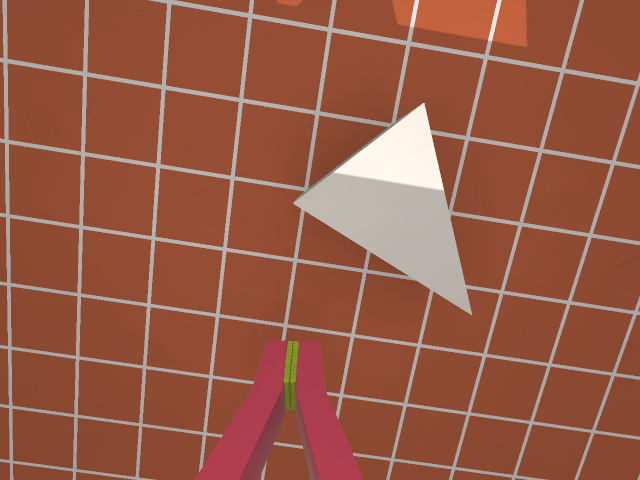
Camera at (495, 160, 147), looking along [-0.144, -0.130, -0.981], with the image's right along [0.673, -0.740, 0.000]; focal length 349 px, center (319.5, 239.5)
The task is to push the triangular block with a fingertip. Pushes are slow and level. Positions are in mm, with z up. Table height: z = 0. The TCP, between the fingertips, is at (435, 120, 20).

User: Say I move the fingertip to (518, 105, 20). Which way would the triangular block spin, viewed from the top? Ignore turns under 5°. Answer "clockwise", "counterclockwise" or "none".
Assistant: counterclockwise
